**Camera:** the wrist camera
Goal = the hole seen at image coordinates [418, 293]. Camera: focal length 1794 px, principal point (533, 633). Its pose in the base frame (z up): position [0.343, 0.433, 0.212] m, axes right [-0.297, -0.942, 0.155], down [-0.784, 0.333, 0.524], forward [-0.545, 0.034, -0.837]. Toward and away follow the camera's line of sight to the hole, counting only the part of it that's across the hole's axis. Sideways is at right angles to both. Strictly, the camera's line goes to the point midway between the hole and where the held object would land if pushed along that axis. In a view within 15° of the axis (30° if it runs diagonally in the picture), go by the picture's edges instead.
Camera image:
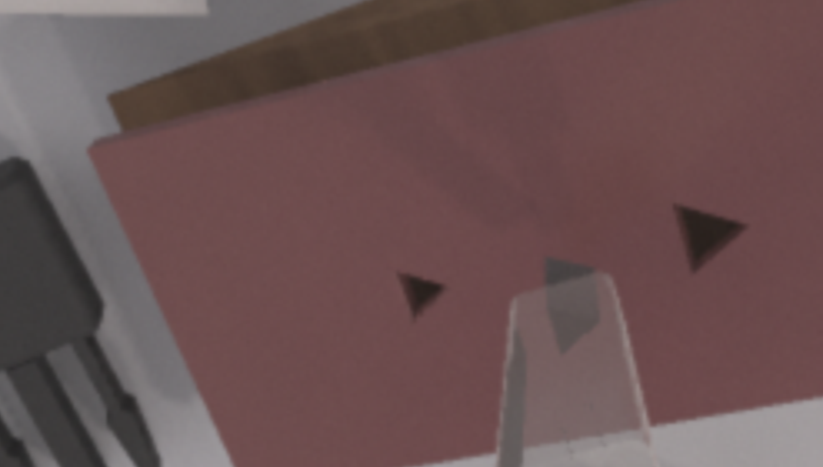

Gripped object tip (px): (565, 274)
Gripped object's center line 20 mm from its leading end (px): (570, 348)
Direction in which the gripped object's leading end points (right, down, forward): [-0.01, -0.52, 0.85]
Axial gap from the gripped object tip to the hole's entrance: 0.0046 m
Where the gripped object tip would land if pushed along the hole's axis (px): (573, 255)
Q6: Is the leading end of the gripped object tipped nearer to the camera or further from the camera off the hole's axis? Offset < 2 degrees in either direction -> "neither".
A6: Further
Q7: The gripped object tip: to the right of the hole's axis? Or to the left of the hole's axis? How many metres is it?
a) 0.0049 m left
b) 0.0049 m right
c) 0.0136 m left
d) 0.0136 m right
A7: d
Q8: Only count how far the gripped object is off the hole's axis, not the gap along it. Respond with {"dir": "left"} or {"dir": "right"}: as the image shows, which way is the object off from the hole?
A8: {"dir": "right"}
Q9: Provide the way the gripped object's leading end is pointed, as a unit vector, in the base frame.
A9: [-0.05, -0.14, -0.99]
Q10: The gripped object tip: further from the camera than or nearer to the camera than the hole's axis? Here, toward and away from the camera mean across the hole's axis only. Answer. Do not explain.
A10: Nearer
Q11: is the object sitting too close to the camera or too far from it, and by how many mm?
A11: too close to the camera, 12.4 mm
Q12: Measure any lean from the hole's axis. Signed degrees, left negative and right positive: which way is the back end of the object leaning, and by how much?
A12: +8°
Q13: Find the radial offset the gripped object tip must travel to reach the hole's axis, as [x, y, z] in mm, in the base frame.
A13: [-0.8, 17.2, -6.5]
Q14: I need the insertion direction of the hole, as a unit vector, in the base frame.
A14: [0.00, -0.35, -0.94]
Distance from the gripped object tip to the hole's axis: 0.0184 m
